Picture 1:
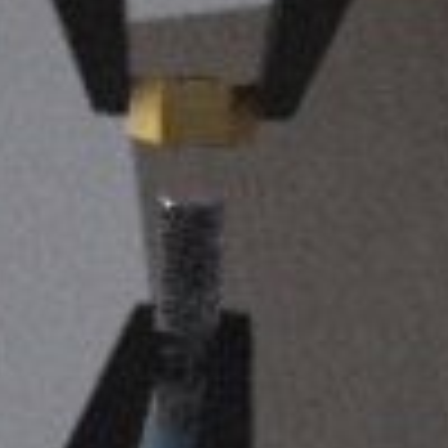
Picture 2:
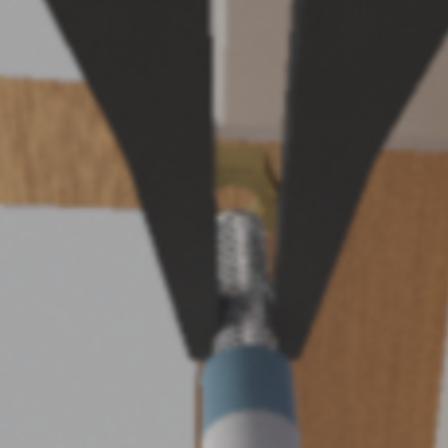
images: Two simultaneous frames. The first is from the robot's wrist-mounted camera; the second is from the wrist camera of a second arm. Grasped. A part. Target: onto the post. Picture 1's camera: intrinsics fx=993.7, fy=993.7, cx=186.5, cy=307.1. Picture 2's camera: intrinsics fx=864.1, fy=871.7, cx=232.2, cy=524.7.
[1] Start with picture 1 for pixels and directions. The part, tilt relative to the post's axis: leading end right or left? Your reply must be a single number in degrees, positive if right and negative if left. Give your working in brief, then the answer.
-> Leading end at (191, 139)
10 mm back along its center line: (195, 79)
If it were straight, that would be at (193, 80)
The difference has a component of 2.1 px right
At about 5.92 px/mm, that's 2.1 / 5.92 = 0.4 mm
Its tail end leans asin(0.4 / 10) = 2° that way, so its leading end points left
=> -2
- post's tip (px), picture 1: (191, 195)
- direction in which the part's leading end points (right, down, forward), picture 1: [-0.07, 0.96, 0.28]
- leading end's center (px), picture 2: (233, 212)
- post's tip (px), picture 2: (237, 232)
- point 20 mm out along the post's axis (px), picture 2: (233, 174)
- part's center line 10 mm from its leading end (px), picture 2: (233, 186)
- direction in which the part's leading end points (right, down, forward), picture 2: [0.01, 0.80, -0.60]
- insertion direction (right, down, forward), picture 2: [0.04, 0.82, -0.56]
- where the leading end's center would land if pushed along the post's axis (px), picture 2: (235, 240)
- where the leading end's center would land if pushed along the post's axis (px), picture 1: (189, 192)
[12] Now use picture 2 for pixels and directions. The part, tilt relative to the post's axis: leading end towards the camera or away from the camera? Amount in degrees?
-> towards, 3°
